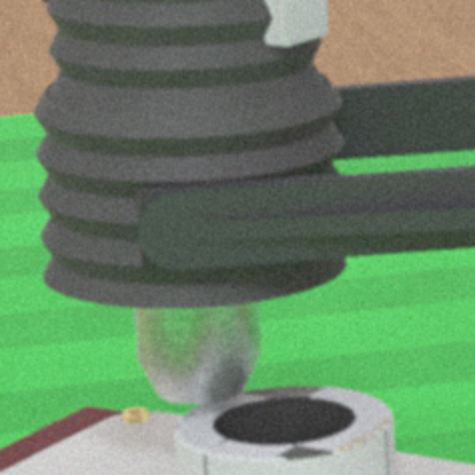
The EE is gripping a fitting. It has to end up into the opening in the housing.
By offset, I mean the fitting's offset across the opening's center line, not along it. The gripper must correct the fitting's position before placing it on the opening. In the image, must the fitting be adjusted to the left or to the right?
To the right

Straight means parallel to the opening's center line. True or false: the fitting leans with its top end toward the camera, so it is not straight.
False

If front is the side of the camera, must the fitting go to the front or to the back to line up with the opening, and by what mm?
To the front, 10 mm.
